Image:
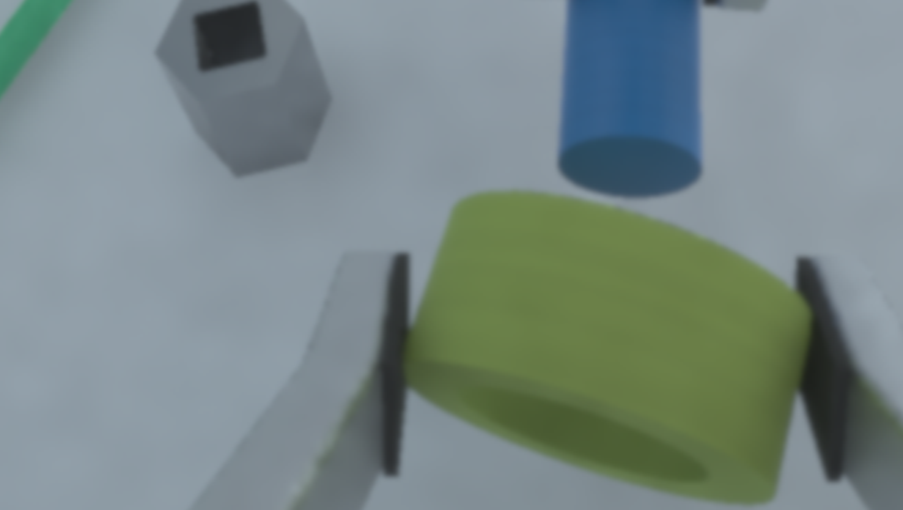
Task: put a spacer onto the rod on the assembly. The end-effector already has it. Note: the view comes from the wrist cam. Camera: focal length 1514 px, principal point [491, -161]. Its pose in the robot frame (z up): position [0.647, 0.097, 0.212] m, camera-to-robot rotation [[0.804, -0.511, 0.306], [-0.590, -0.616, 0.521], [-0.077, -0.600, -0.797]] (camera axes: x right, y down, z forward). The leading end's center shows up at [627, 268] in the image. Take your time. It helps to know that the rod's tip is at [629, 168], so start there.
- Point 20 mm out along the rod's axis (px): [625, 339]
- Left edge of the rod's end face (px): [557, 164]
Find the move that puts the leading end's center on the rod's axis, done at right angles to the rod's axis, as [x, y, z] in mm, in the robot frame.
[0.0, 0.0, 2.0]
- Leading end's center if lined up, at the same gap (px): [627, 261]
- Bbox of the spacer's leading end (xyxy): [452, 189, 812, 340]
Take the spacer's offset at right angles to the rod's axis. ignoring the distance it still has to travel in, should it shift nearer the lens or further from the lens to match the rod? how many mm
nearer the lens, 2.0 mm
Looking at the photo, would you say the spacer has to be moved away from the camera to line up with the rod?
No
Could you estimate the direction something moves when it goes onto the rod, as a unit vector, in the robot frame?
[0.65, 0.76, -0.01]
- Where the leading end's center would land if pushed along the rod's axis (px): [629, 175]
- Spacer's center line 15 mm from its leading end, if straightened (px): [623, 404]
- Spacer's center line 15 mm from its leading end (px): [590, 401]
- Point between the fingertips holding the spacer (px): [601, 306]
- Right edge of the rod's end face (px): [702, 171]
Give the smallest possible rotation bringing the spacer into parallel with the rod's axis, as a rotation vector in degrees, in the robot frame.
[-4, 4, 14]
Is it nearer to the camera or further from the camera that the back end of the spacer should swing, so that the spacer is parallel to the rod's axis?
Nearer
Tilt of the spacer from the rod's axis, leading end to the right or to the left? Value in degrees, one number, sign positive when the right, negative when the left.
14
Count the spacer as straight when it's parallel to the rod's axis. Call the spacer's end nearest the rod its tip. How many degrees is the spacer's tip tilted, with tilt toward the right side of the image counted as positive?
14°
